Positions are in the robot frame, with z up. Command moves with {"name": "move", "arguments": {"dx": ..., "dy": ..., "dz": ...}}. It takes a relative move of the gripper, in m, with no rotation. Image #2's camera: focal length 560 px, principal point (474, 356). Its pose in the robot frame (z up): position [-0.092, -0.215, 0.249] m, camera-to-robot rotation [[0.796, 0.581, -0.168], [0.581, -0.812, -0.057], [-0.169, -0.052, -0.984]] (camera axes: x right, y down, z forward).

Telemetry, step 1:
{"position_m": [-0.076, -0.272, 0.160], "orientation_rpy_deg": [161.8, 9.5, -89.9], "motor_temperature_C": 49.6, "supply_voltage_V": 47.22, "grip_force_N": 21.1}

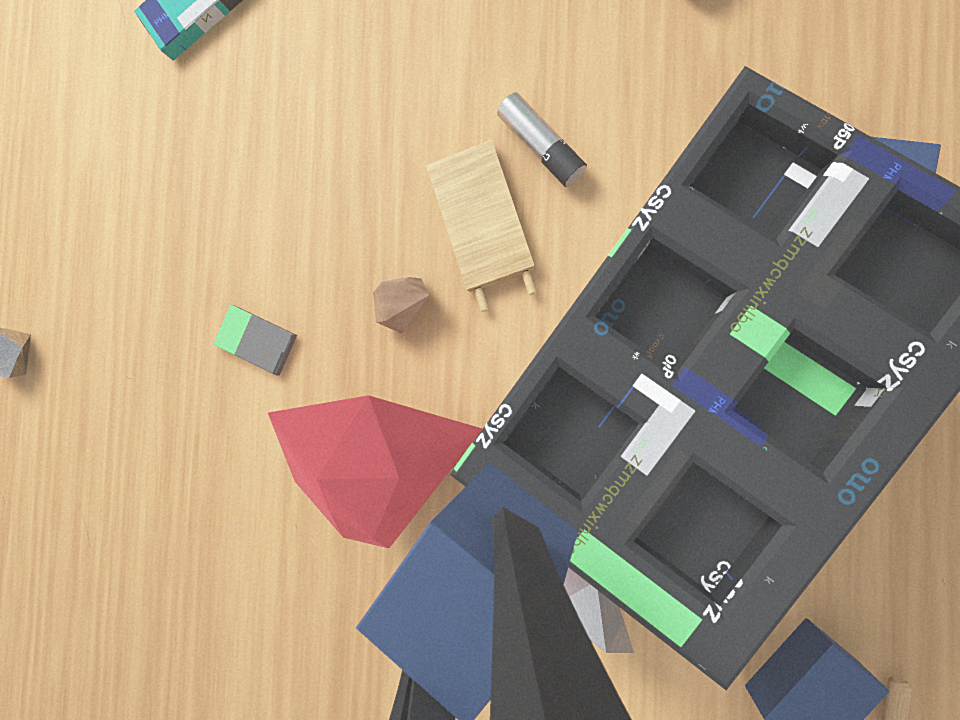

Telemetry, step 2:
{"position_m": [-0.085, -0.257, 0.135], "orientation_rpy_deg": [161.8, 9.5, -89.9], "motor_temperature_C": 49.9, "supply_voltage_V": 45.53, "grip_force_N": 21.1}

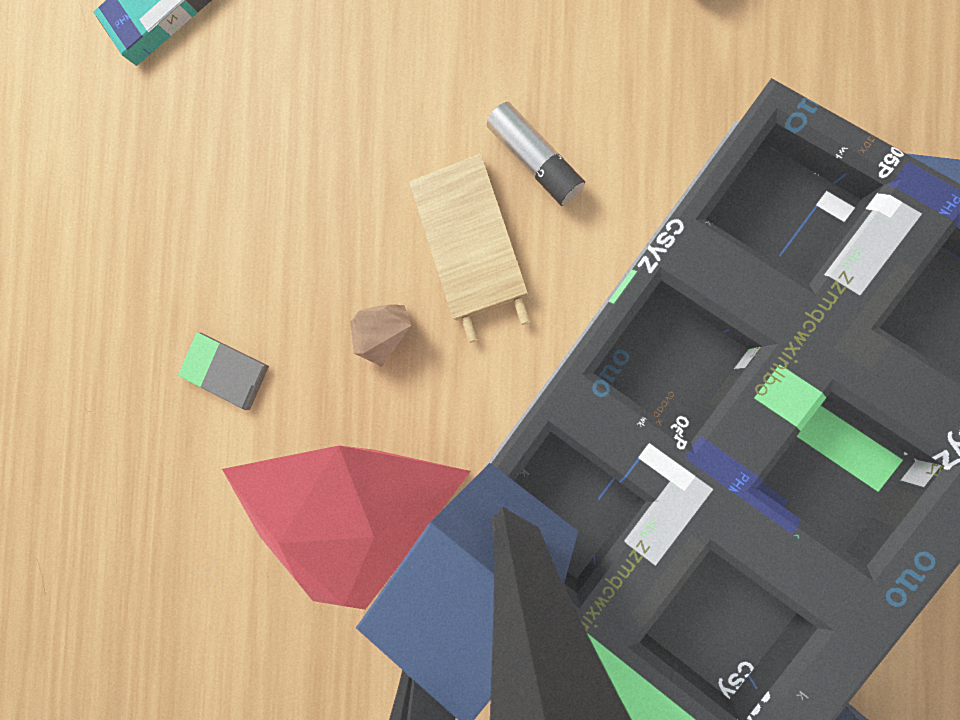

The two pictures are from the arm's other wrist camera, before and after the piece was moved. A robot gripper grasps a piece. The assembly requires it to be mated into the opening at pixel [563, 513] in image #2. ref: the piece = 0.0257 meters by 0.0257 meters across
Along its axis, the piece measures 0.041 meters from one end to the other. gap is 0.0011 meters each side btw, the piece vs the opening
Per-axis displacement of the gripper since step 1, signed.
[-0.009, 0.015, -0.025]
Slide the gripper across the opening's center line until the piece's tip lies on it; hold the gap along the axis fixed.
{"name": "move", "arguments": {"dx": 0.008, "dy": 0.013, "dz": 0.000}}
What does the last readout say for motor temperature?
49.9 C
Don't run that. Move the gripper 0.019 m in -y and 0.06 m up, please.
{"name": "move", "arguments": {"dx": 0.000, "dy": -0.019, "dz": 0.060}}
